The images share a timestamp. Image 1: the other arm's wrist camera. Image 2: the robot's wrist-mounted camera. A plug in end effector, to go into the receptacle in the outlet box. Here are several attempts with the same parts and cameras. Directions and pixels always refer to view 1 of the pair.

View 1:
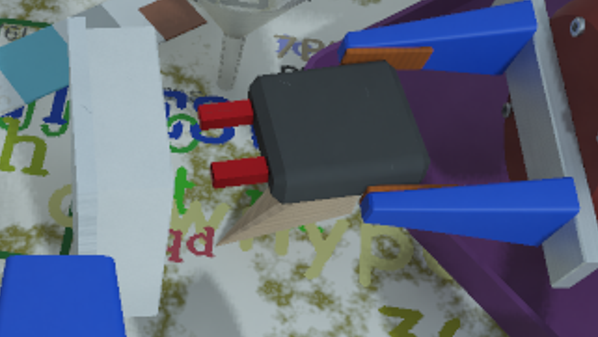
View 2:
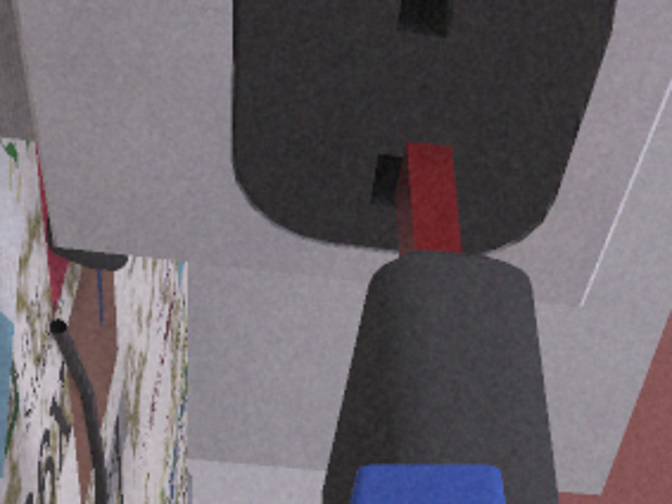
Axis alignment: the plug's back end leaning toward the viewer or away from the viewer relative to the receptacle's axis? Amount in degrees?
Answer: toward, 1 degree

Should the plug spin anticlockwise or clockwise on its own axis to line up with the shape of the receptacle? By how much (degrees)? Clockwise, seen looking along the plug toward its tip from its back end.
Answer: anticlockwise, 2 degrees

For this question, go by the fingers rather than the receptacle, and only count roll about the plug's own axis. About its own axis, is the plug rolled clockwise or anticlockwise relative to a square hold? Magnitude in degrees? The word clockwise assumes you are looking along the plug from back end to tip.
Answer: clockwise, 12 degrees

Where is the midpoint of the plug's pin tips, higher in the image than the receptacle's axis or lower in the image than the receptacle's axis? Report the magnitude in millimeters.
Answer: higher, 4.7 mm
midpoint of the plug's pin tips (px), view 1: [204, 146]

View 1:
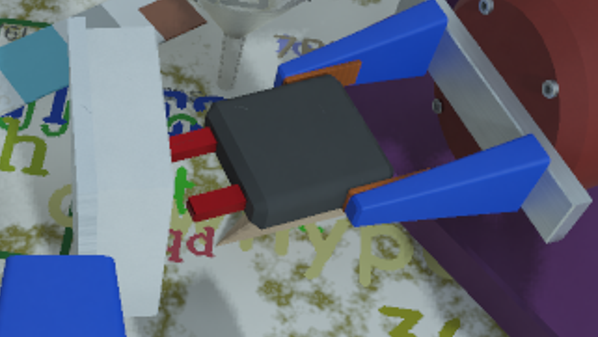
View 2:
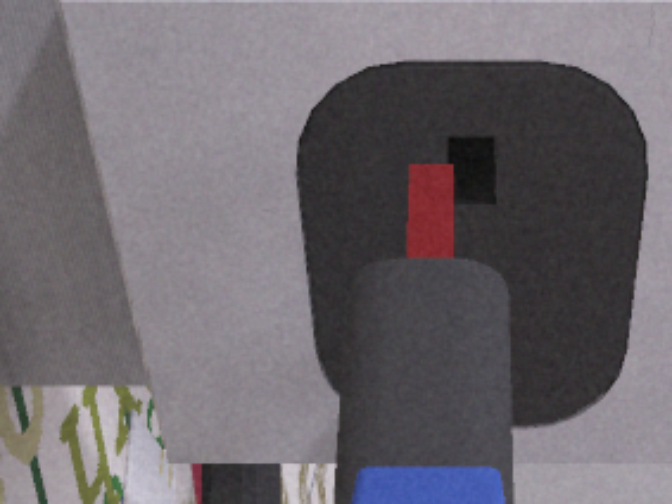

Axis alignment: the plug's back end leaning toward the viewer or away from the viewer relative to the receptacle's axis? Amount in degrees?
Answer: away, 9 degrees

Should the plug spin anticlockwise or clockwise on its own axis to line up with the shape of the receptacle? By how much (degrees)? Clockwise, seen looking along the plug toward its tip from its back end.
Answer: 0 degrees

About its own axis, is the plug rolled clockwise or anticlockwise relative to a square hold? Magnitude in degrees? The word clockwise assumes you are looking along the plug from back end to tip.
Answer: 0 degrees

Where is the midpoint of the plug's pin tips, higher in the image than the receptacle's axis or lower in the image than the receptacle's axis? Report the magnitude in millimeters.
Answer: lower, 4.5 mm
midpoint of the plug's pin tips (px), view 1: [175, 180]

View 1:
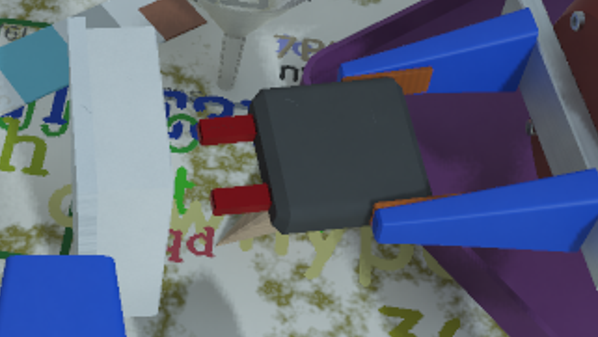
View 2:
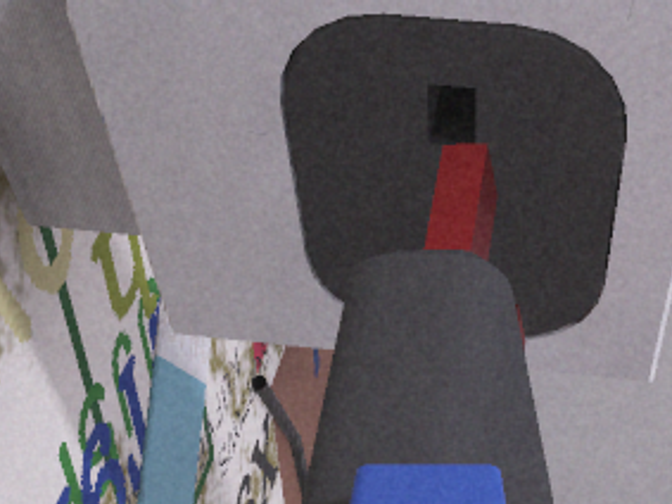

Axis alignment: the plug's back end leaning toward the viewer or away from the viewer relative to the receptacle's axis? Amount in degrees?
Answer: away, 3 degrees

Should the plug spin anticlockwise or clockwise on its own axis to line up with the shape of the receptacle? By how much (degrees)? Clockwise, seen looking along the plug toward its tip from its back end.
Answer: clockwise, 9 degrees

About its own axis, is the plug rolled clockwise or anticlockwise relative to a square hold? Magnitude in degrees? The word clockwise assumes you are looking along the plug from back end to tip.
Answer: anticlockwise, 9 degrees

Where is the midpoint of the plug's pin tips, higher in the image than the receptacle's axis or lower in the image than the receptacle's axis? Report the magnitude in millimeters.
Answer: lower, 1.1 mm
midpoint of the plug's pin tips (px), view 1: [204, 167]

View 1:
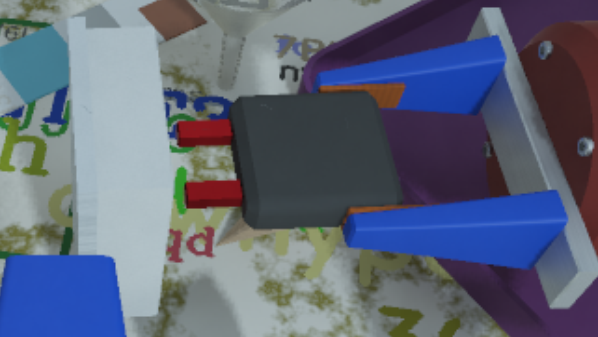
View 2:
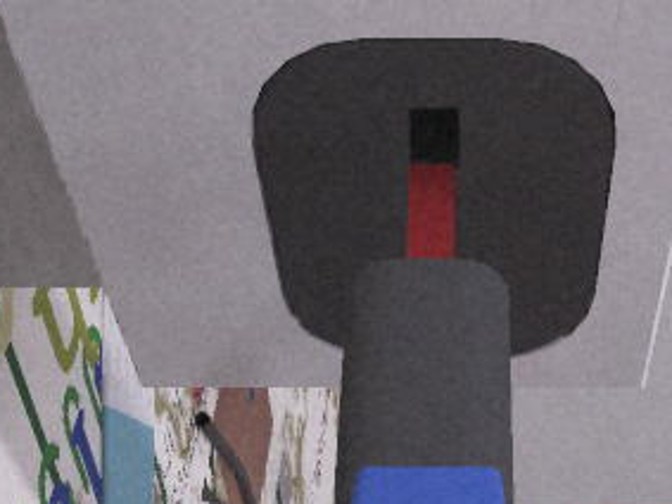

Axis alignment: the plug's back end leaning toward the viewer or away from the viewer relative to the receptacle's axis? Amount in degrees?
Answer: 0 degrees

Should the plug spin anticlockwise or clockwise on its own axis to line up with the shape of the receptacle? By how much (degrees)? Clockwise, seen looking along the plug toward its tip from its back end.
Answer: 0 degrees

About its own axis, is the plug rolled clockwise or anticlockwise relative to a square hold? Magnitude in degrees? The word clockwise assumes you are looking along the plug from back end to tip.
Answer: 0 degrees

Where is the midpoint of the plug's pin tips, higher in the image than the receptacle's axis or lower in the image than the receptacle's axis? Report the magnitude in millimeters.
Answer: 0.0 mm
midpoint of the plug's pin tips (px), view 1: [180, 164]

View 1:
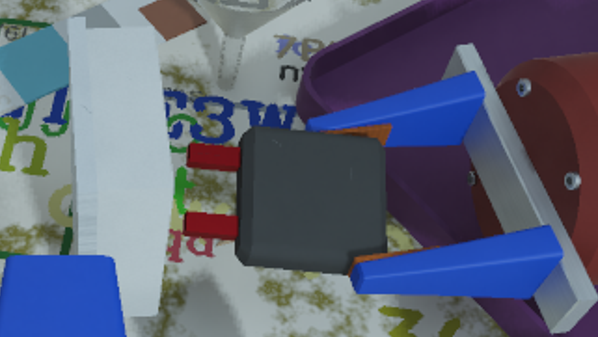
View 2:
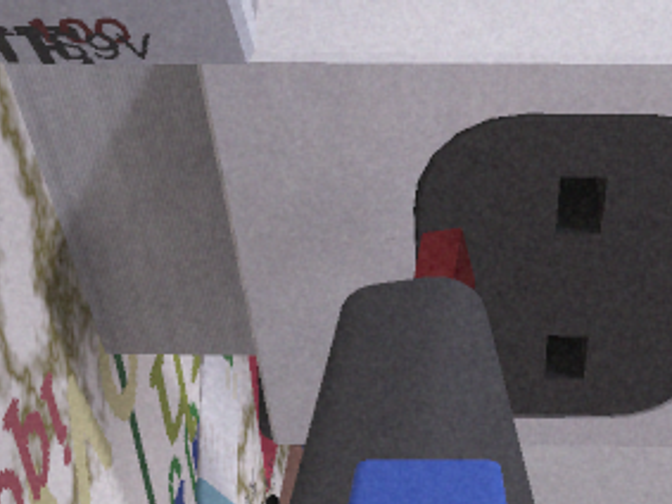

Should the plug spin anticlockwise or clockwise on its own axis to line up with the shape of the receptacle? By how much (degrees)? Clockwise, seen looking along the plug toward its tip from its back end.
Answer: clockwise, 13 degrees

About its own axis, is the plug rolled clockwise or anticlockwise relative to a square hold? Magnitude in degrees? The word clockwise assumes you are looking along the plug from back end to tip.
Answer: anticlockwise, 14 degrees

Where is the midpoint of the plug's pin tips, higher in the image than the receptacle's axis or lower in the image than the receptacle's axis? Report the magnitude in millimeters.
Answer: lower, 7.0 mm
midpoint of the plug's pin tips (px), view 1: [185, 188]

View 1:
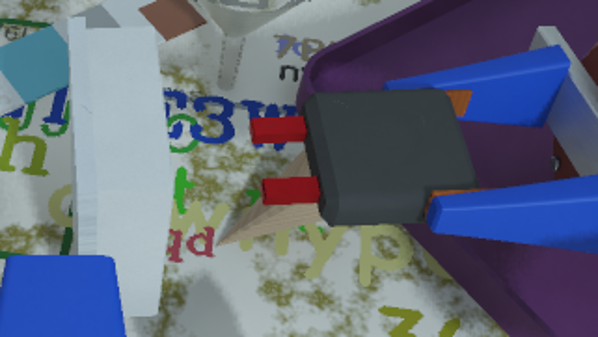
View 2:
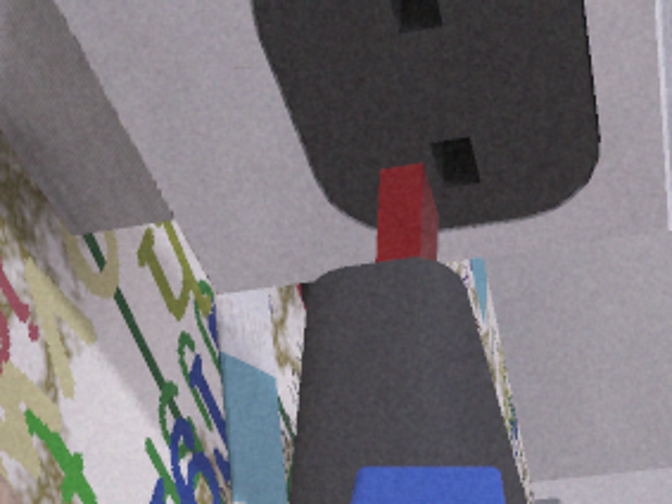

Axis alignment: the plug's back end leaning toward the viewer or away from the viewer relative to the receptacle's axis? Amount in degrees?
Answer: 0 degrees

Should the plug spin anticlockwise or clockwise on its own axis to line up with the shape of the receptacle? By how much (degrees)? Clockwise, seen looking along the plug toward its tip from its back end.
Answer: 0 degrees

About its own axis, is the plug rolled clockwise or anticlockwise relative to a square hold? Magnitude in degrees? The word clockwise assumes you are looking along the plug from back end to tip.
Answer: anticlockwise, 11 degrees

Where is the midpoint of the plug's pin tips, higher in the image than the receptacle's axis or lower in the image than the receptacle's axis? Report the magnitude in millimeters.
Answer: higher, 0.1 mm
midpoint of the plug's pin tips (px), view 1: [256, 160]
